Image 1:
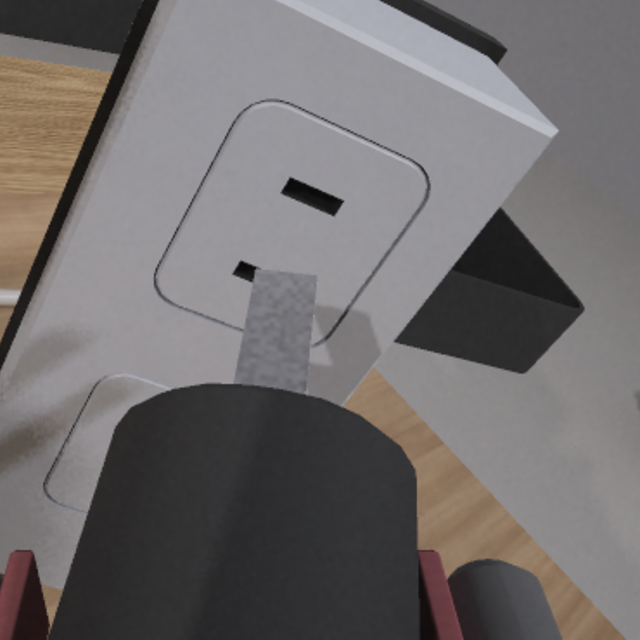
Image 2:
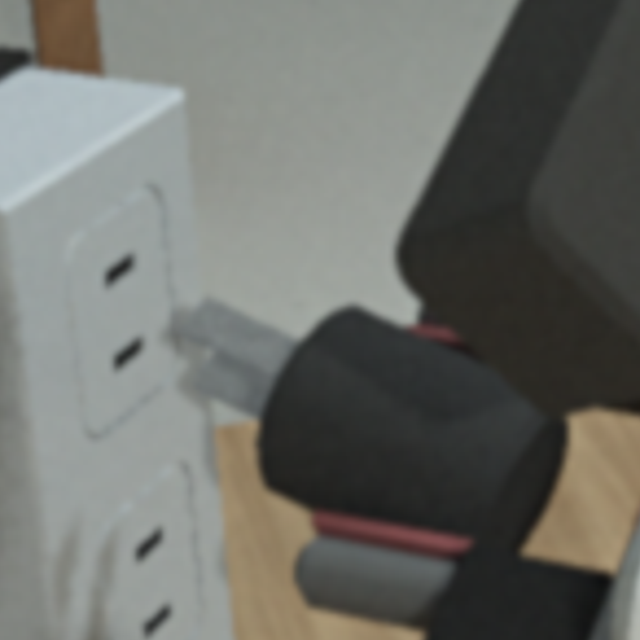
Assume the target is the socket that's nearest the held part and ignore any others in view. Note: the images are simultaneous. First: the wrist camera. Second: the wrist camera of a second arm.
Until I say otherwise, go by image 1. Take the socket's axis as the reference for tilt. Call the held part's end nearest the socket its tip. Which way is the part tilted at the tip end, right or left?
Right
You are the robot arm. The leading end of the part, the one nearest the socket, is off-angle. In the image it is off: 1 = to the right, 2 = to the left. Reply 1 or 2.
1
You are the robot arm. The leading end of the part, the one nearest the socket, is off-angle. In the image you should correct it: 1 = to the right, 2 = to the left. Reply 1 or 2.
2
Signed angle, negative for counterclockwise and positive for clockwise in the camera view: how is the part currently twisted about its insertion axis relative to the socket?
-26°
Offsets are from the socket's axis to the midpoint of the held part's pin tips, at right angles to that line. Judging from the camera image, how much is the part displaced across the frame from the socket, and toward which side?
1.3 mm toward the left
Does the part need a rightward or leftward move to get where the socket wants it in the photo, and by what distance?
Rightward, 1.3 mm
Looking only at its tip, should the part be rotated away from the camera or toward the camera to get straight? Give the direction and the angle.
Away from the camera, 10°
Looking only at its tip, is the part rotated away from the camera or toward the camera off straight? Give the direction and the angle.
Toward the camera, 10°
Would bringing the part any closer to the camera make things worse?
No
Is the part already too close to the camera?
No
